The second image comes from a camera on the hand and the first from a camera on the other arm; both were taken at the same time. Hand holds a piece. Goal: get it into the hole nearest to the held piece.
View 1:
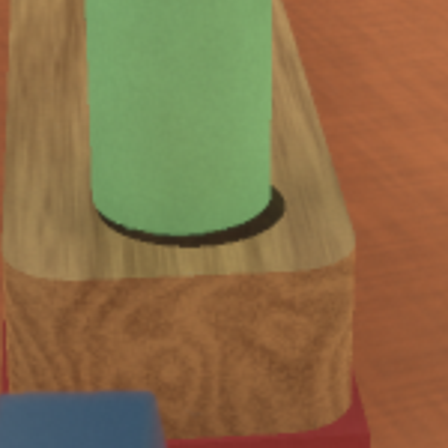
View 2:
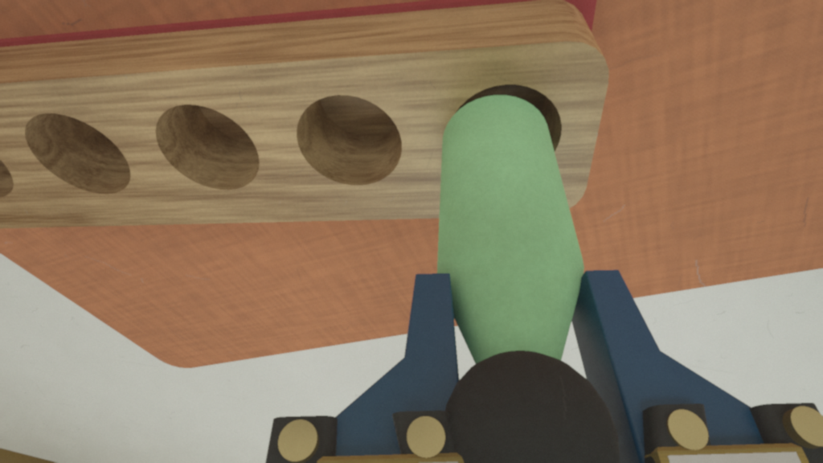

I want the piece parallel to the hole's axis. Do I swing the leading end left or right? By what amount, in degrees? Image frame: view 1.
0 degrees
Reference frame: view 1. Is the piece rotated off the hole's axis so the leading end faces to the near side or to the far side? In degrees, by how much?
Far side, 1 degree
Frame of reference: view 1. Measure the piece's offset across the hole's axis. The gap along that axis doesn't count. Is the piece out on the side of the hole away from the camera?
Yes
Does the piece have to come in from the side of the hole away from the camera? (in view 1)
Yes
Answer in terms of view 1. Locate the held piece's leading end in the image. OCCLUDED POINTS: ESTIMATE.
(181, 196)
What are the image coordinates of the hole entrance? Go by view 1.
(191, 205)
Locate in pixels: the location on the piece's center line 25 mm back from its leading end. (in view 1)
(179, 28)
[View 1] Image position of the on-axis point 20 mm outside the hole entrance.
(190, 70)
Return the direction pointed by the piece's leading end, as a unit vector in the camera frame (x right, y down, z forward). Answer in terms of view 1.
[-0.04, 0.90, 0.43]
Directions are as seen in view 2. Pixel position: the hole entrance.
(503, 136)
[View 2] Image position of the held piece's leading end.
(494, 142)
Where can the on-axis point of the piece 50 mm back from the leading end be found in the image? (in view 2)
(513, 322)
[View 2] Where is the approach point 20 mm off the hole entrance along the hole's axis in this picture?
(510, 191)
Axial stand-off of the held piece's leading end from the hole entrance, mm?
0.3 mm
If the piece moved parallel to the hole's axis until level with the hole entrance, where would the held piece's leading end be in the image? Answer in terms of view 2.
(494, 141)
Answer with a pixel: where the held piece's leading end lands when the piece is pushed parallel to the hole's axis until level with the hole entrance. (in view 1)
(181, 198)
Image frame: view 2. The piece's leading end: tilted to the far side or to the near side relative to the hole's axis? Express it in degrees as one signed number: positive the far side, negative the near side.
0
